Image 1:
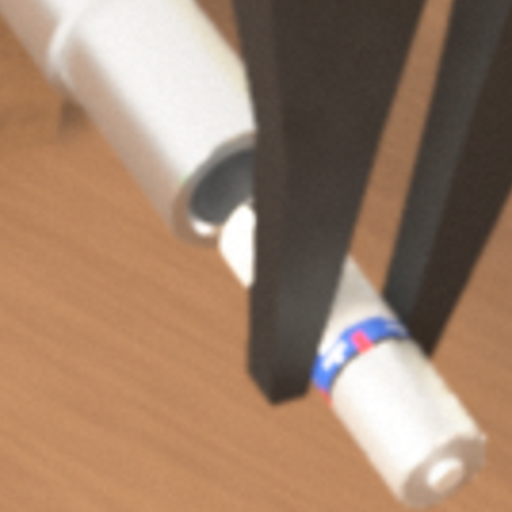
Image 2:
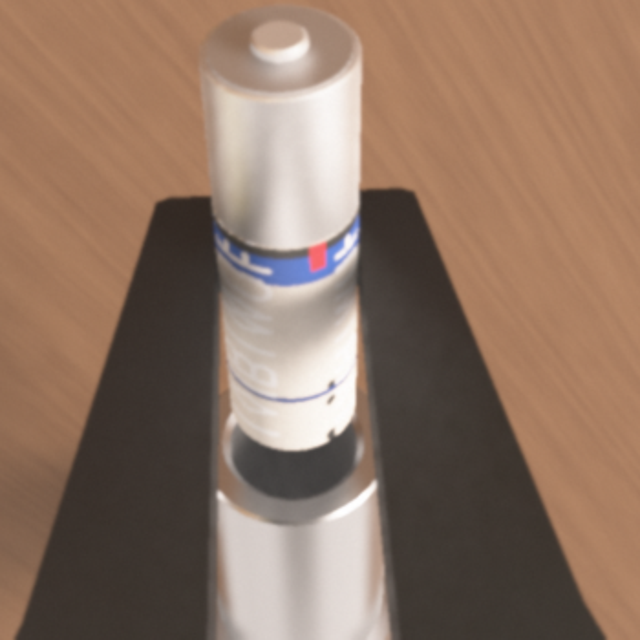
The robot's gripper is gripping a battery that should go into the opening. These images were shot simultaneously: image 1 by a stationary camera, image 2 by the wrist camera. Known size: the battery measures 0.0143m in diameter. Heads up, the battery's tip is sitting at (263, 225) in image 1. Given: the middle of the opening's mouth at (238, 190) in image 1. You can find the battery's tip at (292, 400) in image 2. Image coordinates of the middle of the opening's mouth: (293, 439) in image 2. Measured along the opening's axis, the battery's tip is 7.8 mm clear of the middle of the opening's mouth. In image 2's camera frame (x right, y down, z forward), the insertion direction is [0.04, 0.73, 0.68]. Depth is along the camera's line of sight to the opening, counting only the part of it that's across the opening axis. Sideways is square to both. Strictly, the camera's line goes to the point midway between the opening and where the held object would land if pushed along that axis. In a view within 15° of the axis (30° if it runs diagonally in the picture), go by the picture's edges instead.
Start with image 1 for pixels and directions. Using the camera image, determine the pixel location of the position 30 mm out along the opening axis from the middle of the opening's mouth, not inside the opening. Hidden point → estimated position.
(342, 330)
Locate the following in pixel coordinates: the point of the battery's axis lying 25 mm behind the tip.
(351, 344)
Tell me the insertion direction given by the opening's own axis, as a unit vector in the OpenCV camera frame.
[-0.45, -0.57, 0.68]
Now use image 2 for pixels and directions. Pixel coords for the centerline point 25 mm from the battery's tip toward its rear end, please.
(287, 248)
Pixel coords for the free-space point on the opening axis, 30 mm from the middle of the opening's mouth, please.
(285, 266)
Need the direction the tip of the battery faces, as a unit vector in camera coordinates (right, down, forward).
[0.04, 0.73, 0.68]
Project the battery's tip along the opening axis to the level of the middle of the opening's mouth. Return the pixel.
(294, 440)
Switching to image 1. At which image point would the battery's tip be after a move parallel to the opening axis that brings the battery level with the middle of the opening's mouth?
(237, 189)
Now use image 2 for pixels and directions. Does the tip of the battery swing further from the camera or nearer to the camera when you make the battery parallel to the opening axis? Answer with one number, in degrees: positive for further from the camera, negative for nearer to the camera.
0
